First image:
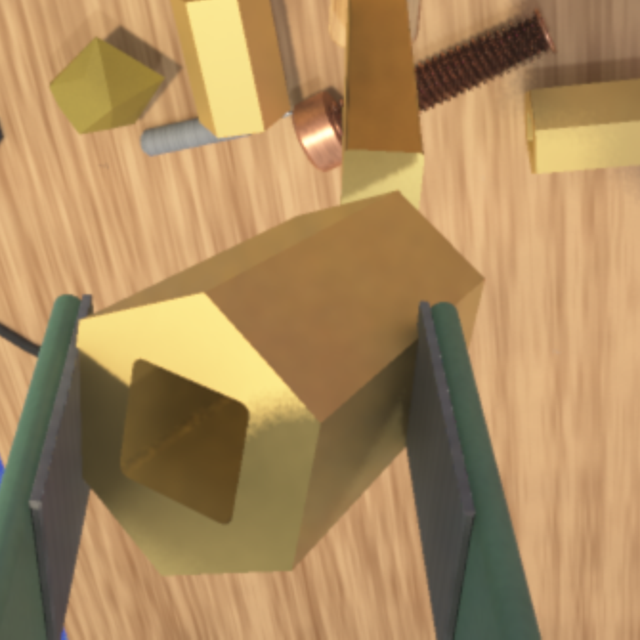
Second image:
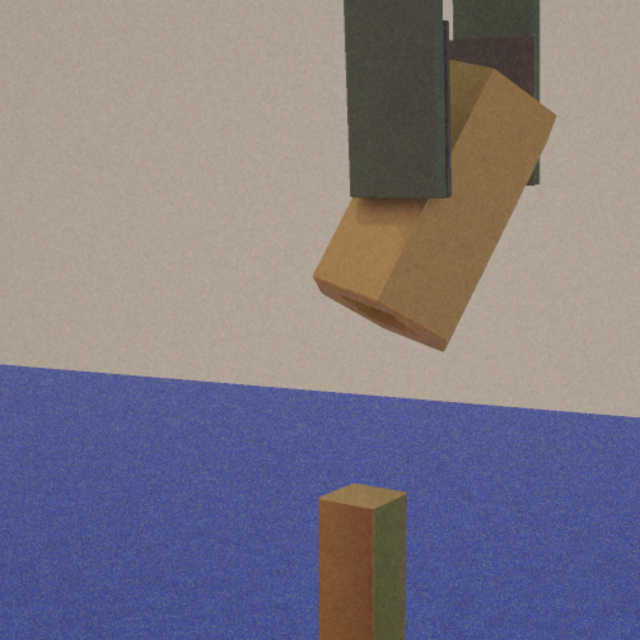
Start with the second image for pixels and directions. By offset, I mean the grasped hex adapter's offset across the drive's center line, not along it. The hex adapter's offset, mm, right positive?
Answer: 3.0 mm
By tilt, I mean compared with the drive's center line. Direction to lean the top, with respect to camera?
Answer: Toward the camera.
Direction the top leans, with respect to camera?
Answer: Away from the camera.
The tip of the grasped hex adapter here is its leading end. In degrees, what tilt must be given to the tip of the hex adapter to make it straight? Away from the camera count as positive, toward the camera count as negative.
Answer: +14°
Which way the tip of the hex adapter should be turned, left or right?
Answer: It should be turned to the right.
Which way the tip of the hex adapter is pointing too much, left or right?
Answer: It points too much to the left.
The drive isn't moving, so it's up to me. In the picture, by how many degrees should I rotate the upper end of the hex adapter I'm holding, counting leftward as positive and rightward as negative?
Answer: 26°
